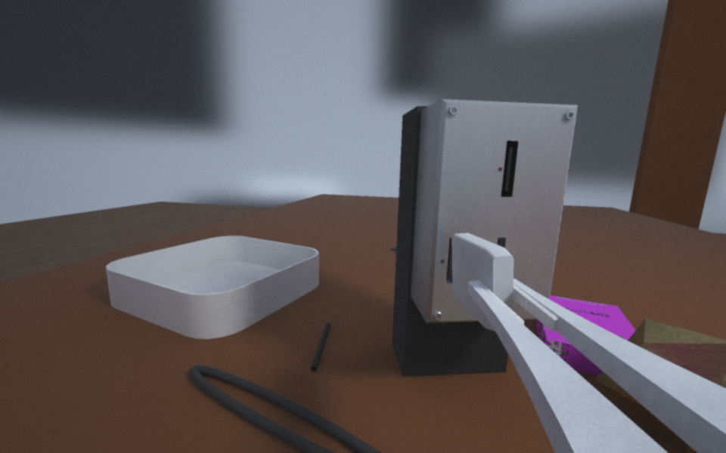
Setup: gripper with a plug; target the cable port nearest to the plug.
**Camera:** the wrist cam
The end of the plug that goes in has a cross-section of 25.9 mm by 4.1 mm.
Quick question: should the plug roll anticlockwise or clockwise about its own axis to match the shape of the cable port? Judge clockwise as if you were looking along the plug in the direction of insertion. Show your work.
Across its tip, its midline runs from [455, 237] to [456, 286]
Matched to the cable port, that would run from [457, 237] to [454, 286]
So it's rolled about 4° anticlockwise
=> clockwise

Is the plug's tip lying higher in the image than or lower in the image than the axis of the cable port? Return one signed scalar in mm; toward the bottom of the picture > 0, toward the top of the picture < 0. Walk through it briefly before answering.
Tip at [455, 262], cable port at [451, 261]
Gap along the axis ≈ 9.2 mm
Pushed straight in, it lands at [449, 257]
Its miss has a component of 4.2 px toward the top of the picture
Scale that way ≈ 1.78 px/mm
Offset = 4.2 / 1.78 = 2.4 mm
=> -2.4

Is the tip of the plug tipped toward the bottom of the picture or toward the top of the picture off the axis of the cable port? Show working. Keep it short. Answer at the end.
Tip at [455, 262]
30 mm back along its center line: [482, 280]
If it were straight, that would be at [482, 283]
The difference has a component of 3.2 px toward the top of the picture
At about 2.25 px/mm, that's 3.2 / 2.25 = 1.4 mm
Its rear end leans asin(1.4 / 30) = 3° that way, so its tip points toward the bottom of the picture
=> down
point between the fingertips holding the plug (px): [489, 283]
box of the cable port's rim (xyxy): [445, 237, 457, 284]
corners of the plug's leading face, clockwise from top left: [451, 237], [459, 237], [459, 286], [452, 286]
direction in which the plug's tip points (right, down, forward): [-0.10, -0.15, 0.98]
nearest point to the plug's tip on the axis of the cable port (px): [458, 266]
